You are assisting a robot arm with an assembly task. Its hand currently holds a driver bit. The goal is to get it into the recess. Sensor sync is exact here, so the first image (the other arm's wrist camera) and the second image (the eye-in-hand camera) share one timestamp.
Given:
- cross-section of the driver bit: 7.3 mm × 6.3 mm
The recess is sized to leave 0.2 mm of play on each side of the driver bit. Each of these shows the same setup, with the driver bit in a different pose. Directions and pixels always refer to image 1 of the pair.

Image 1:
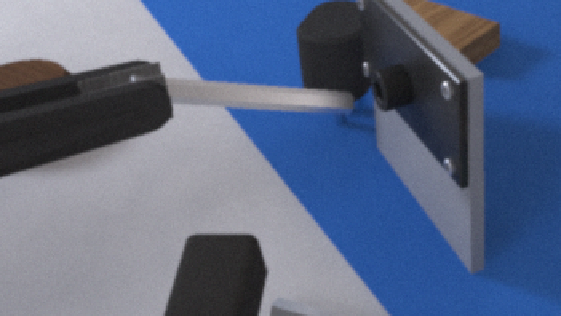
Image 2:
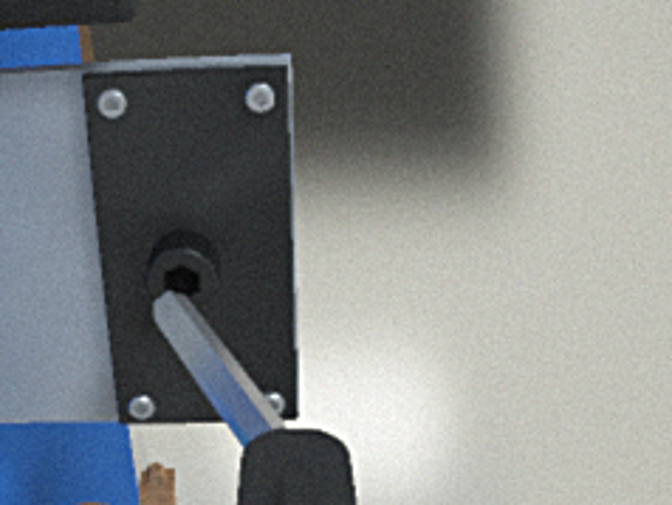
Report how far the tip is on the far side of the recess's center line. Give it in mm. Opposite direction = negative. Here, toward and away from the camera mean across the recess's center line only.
0.9
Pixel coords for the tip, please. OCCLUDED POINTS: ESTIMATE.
(350, 103)
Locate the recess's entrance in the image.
(378, 91)
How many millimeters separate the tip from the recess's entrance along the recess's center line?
10.1 mm

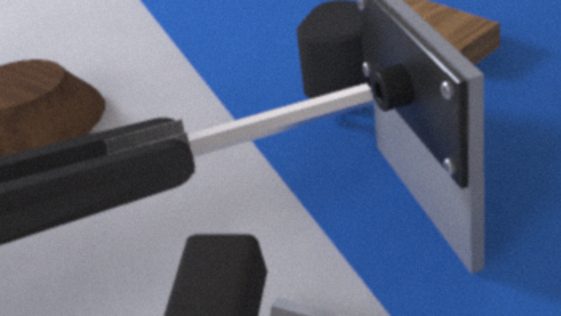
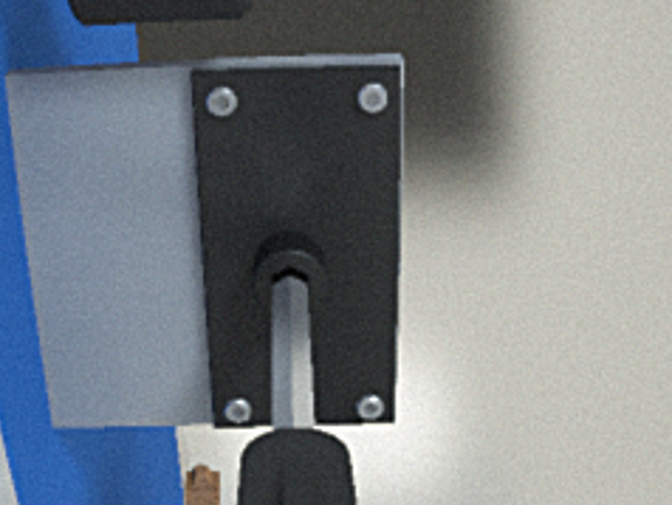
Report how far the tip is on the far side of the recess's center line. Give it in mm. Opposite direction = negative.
0.0
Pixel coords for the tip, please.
(370, 94)
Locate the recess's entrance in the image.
(378, 91)
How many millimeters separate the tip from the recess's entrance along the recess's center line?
3.0 mm

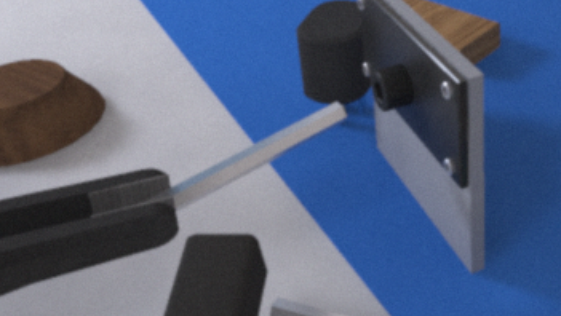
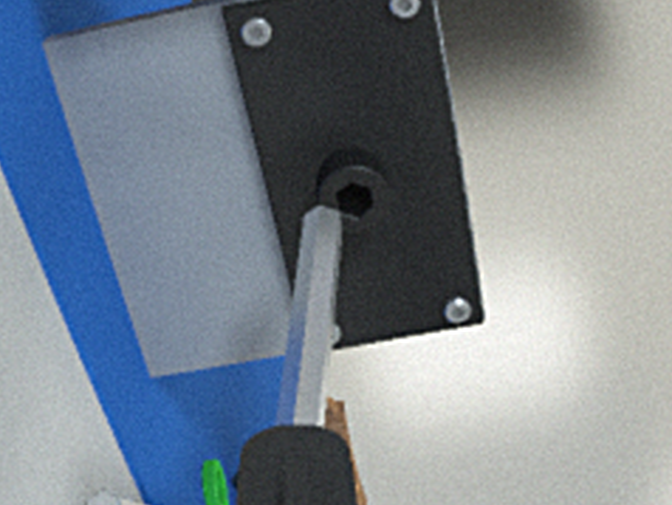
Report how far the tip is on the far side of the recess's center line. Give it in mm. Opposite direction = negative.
5.7
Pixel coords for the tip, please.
(342, 110)
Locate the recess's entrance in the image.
(378, 91)
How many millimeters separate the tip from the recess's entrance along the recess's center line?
12.1 mm

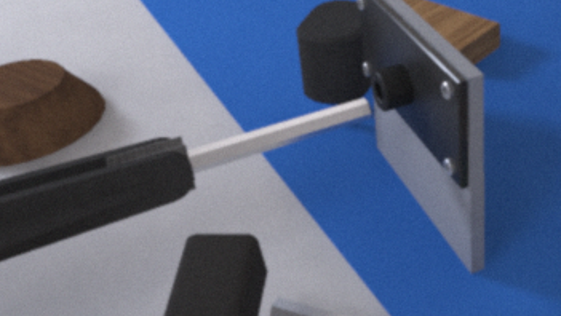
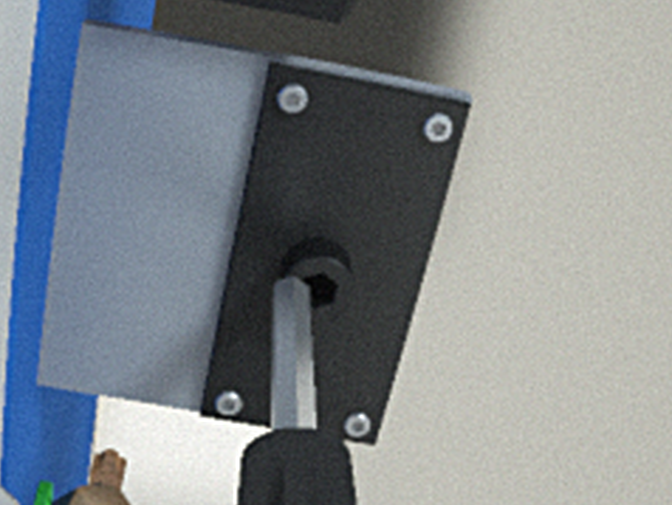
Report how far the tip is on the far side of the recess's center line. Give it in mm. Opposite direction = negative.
3.7
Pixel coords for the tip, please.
(368, 108)
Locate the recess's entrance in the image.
(378, 91)
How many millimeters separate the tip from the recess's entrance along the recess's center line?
3.9 mm

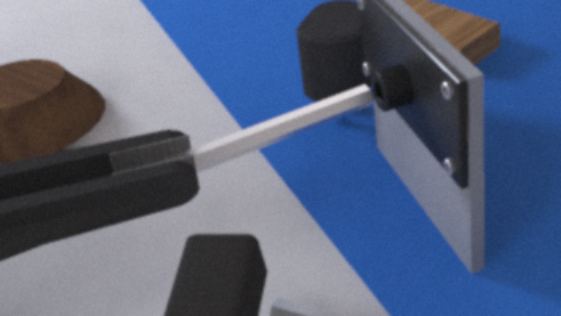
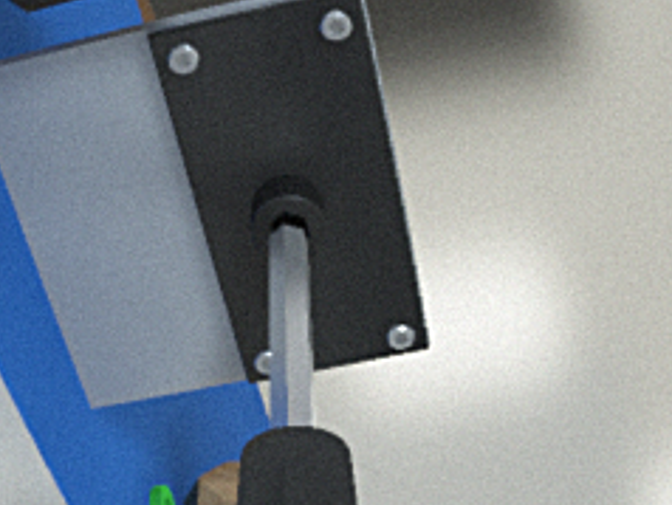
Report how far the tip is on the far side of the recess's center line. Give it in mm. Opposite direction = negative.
0.0
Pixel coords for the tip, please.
(369, 94)
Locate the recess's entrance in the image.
(378, 91)
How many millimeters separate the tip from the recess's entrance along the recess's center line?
3.3 mm
